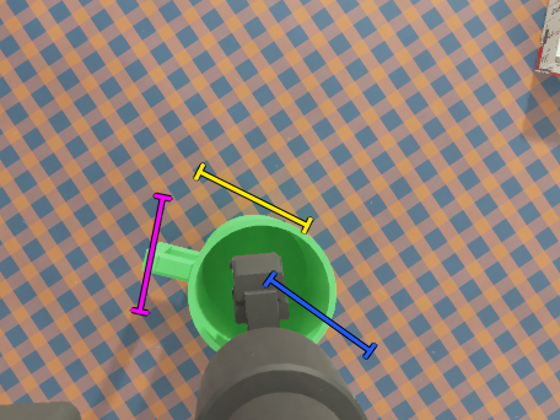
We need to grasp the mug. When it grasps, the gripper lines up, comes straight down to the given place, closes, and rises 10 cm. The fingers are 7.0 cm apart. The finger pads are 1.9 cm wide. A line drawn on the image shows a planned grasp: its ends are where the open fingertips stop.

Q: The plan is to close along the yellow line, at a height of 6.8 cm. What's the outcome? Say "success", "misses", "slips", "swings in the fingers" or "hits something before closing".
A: hits something before closing
